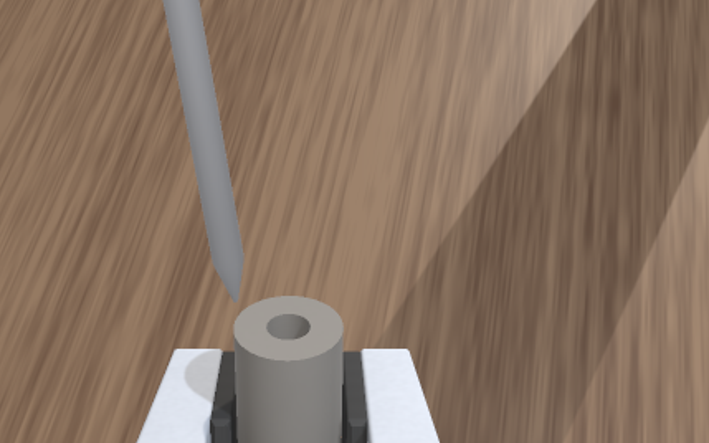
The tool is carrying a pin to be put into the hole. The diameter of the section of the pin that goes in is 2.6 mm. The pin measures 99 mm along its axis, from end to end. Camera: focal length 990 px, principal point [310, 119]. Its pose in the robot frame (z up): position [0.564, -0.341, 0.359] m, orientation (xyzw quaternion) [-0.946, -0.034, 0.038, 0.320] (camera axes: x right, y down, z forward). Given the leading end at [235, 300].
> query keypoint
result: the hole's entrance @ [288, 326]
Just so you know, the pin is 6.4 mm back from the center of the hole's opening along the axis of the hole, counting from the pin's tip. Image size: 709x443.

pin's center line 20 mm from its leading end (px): [195, 79]
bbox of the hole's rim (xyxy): [266, 314, 310, 339]
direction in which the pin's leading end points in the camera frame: [0.13, 0.92, 0.37]
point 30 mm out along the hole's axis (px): [285, 12]
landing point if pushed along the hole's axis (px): [238, 362]
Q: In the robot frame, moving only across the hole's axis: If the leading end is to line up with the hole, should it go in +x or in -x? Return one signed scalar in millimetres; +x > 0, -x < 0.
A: 3.7
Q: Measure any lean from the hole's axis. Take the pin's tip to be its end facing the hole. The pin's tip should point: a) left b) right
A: a
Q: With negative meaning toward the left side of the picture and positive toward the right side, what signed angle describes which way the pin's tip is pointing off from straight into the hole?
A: +7°
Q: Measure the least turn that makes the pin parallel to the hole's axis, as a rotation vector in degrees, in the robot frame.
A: [0, 6, -4]
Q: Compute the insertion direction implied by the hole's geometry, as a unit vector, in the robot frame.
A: [0.00, -0.49, -0.87]
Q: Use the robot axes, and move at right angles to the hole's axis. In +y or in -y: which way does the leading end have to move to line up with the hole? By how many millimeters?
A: +y, 5.0 mm
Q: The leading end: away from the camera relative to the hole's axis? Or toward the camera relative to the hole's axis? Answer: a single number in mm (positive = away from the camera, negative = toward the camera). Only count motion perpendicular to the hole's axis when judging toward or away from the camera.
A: -5.1
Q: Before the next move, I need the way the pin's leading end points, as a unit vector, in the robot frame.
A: [0.13, -0.49, -0.86]
